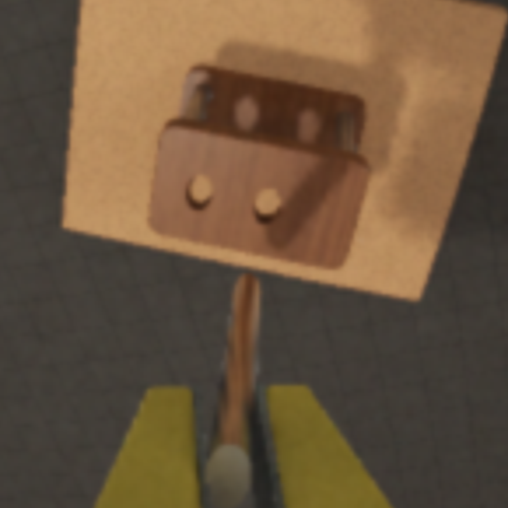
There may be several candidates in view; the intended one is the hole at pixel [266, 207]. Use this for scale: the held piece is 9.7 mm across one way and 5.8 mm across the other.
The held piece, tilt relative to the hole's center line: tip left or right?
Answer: Left
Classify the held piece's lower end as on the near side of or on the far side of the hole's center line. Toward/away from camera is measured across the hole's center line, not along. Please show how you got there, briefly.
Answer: Tip at (246, 294), hole at (266, 207)
Gap along the axis ≈ 20.0 mm
Pushed straight in, it lands at (255, 245)
Its miss has a component of 39.6 px to the far side
Scale that way ≈ 3.6 px/mm
Offset = 39.6 / 3.6 = 11.0 mm
So: Far side
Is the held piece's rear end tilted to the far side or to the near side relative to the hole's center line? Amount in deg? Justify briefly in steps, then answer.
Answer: Tip at (246, 294)
50 mm back along its center line: (238, 376)
If it were straight, that would be at (214, 460)
The difference has a component of 73.0 px to the near side
At about 4.13 px/mm, that's 73.0 / 4.13 = 17.7 mm
Its rear end leans asin(17.7 / 50) = 21° that way, so its tip points to the far side
So: 21° to the near side
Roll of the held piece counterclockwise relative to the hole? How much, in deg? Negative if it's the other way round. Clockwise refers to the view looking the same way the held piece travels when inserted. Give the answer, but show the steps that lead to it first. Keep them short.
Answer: Across its tip, its midline runs from (233, 293) to (259, 295)
Matched to the hole, that would run from (234, 291) to (259, 297)
So it's rolled about 6° counterclockwise
So: +6
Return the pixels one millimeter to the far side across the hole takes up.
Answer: 3.7
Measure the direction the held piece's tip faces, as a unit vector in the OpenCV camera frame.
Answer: [0.15, -0.11, 0.98]
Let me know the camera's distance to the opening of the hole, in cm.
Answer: 20.1 cm
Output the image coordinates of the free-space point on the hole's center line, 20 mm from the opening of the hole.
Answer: (258, 254)
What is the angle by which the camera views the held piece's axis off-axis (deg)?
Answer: 16
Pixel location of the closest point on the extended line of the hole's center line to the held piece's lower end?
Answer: (258, 254)
